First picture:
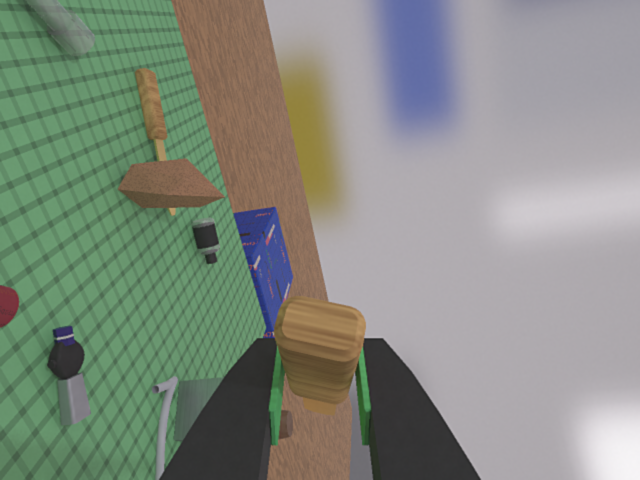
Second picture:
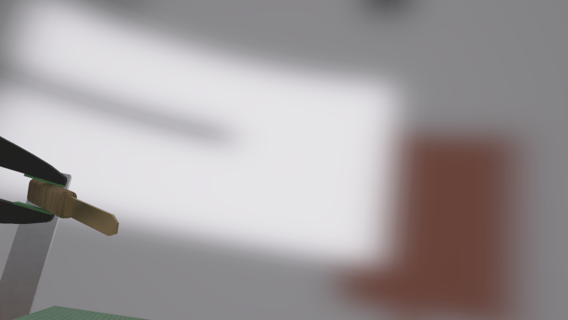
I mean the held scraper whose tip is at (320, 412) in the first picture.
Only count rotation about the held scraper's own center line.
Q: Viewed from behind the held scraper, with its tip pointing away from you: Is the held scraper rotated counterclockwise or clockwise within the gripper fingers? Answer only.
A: clockwise

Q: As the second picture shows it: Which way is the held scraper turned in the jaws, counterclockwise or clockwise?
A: counterclockwise

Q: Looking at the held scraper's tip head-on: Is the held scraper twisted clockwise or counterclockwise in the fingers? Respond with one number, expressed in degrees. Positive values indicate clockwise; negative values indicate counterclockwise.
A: -13
